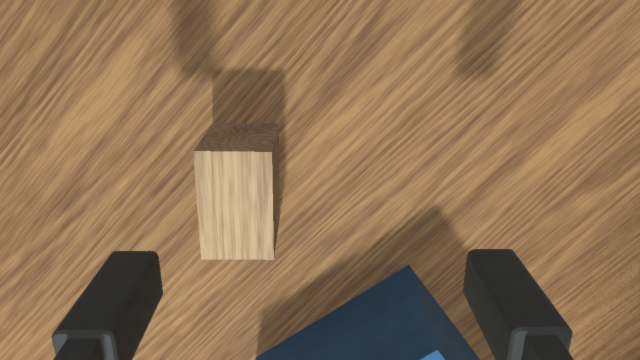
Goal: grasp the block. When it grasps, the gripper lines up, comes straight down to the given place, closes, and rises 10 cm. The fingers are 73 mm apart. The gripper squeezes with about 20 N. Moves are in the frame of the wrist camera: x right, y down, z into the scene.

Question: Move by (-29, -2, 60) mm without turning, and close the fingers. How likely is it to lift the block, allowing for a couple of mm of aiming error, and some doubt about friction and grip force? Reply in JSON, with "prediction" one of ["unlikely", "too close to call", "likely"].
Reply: {"prediction": "too close to call"}

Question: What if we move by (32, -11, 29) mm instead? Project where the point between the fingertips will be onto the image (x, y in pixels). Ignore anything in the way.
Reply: (421, 217)
